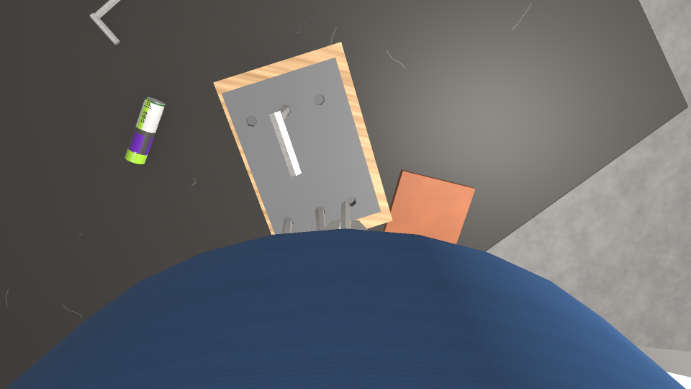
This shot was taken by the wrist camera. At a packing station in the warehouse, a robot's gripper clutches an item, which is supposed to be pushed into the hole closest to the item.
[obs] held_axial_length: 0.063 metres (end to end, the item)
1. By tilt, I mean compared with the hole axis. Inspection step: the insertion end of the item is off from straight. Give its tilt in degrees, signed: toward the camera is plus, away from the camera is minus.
-3.1°
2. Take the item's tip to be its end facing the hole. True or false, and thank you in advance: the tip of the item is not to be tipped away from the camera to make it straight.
True
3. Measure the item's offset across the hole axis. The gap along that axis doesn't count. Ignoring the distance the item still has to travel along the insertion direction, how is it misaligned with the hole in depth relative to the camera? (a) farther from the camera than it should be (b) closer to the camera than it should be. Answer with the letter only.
b
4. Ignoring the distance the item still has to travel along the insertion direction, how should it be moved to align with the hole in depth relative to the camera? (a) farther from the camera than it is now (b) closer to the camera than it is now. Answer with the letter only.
a
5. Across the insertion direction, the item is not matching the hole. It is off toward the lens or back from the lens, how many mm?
Toward the lens, 1.8 mm.
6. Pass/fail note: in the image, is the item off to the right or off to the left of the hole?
Off to the left
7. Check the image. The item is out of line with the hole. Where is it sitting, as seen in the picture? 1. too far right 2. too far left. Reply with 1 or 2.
2
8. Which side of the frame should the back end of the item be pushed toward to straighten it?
Right
